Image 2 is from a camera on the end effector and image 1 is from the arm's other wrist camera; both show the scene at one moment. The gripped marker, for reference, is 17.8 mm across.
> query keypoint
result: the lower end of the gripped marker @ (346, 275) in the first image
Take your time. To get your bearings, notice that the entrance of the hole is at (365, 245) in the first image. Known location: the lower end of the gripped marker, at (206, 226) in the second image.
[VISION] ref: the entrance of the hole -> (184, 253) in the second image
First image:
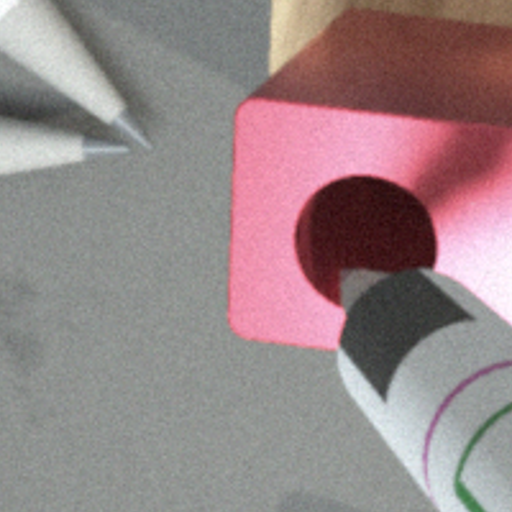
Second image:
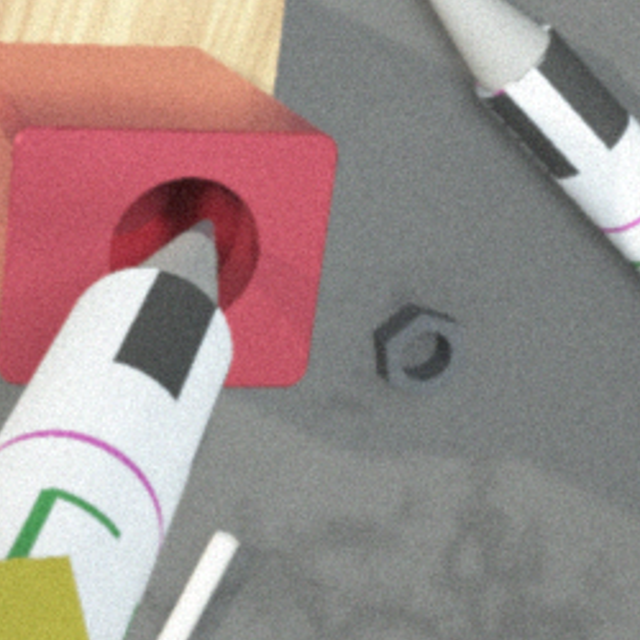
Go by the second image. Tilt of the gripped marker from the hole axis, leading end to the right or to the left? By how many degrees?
23 degrees right

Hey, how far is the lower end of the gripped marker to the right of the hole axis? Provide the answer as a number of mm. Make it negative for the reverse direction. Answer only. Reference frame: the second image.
+2.1

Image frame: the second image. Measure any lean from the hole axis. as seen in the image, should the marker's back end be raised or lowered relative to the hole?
it should be raised.

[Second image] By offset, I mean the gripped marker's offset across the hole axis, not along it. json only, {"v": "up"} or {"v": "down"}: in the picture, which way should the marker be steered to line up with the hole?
{"v": "down"}

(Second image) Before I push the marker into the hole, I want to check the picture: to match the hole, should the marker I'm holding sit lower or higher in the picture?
lower
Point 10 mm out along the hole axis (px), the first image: (350, 269)
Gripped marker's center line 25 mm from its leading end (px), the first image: (390, 321)
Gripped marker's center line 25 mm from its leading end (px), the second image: (168, 303)
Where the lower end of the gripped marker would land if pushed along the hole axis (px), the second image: (203, 223)
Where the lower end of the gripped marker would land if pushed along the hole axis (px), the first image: (349, 271)

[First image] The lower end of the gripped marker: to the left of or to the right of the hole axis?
Left

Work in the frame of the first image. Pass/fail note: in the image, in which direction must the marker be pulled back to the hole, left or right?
Right

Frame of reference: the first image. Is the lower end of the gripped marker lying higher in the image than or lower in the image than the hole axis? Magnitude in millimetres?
3.6 mm lower
